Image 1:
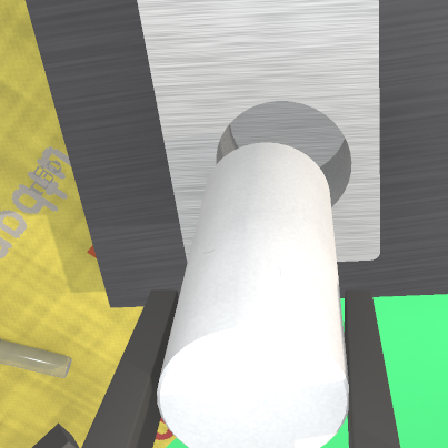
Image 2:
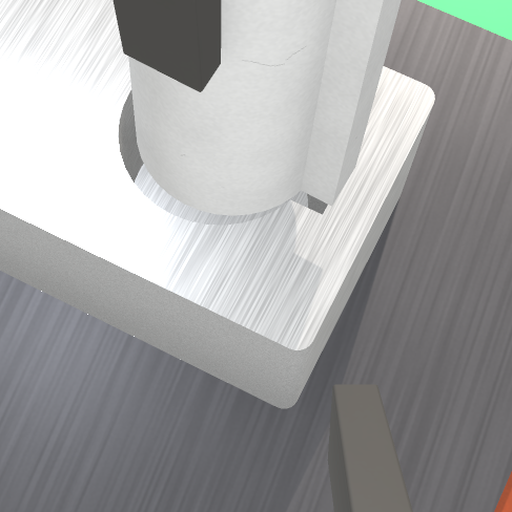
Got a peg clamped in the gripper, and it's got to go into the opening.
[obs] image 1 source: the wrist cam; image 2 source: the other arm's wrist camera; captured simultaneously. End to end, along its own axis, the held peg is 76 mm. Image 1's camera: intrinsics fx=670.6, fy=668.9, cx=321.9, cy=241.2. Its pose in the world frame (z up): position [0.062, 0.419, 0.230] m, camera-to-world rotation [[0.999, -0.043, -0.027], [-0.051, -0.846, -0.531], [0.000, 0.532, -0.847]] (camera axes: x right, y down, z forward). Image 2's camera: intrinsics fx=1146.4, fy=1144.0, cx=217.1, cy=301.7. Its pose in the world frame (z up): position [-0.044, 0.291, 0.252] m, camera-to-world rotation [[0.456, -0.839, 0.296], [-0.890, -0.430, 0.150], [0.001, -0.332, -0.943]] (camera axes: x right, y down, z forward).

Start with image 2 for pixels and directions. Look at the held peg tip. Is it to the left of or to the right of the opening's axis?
right
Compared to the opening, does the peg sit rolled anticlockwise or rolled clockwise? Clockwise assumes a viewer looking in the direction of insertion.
clockwise
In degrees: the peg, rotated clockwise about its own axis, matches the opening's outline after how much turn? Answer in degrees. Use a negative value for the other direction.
-3
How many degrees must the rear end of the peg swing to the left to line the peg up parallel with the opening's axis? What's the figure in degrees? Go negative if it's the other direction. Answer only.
1
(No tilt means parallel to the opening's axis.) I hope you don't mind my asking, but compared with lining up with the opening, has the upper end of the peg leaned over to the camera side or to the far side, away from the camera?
Far side
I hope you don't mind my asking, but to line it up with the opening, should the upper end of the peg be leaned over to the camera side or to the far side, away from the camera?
Camera side
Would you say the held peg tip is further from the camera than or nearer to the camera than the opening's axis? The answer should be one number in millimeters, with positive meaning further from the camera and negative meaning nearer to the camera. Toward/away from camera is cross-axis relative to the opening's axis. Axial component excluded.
-5.7
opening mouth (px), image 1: (283, 165)
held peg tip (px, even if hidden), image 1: (268, 199)
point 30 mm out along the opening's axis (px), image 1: (277, 219)
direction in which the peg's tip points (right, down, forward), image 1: [-0.04, -0.53, 0.85]
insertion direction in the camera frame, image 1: [0.00, -0.53, 0.85]
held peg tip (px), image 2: (231, 130)
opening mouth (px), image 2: (219, 131)
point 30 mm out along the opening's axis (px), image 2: (220, 45)
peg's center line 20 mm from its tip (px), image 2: (235, 68)
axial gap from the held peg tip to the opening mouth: 11.2 mm
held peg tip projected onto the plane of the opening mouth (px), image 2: (231, 159)
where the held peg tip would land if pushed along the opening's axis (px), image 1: (270, 180)
